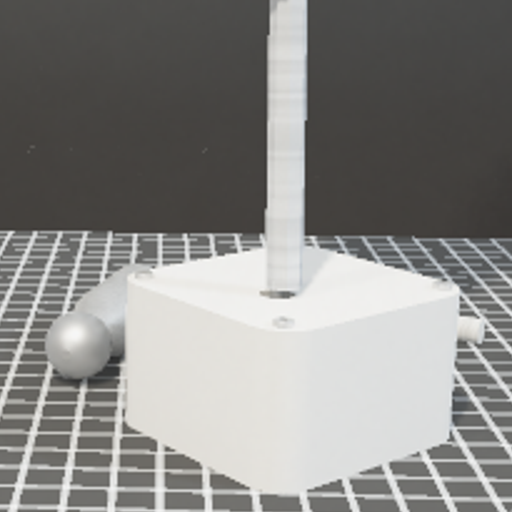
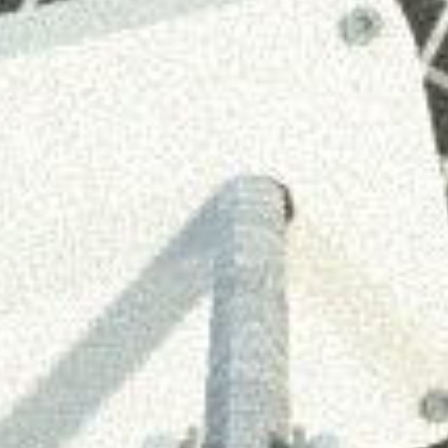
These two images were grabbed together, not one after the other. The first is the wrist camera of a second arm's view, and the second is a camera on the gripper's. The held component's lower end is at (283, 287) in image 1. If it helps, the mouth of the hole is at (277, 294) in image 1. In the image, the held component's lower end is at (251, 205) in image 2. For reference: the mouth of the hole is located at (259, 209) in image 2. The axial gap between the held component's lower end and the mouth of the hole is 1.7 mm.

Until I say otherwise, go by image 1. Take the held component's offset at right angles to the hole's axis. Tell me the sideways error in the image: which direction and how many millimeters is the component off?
Right, 1.3 mm
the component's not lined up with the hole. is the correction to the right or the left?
to the left
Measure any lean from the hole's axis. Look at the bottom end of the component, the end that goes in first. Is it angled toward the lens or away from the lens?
toward
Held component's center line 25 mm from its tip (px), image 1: (285, 179)
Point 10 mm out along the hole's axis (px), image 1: (279, 251)
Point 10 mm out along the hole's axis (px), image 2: (261, 232)
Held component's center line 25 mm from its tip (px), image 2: (250, 287)
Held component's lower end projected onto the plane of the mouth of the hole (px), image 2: (251, 201)
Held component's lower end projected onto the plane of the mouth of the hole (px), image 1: (283, 294)
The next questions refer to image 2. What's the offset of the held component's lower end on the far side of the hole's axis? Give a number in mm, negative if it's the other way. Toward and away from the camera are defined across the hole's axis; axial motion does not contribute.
-1.0
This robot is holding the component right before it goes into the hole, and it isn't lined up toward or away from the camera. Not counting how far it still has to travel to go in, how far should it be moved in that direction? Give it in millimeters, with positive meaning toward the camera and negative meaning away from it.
-1.0 mm
